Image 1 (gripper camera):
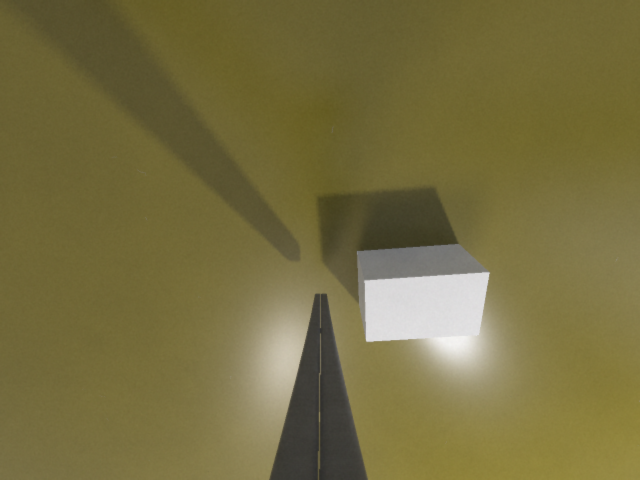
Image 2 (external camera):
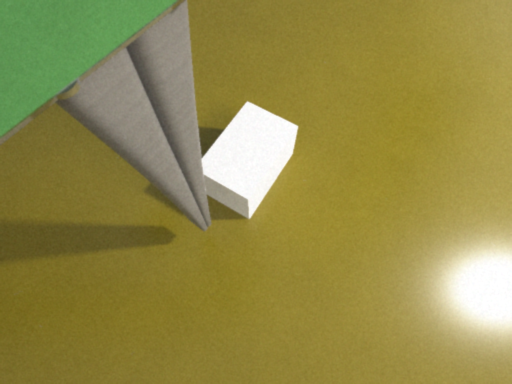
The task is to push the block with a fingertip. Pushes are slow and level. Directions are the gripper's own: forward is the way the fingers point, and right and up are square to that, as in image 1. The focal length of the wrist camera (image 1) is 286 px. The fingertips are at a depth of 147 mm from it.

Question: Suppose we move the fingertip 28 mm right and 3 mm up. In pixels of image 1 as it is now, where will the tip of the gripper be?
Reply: (375, 296)

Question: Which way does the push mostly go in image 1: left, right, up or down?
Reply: right

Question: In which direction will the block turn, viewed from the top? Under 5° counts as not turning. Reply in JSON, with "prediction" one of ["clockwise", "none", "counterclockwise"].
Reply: {"prediction": "none"}
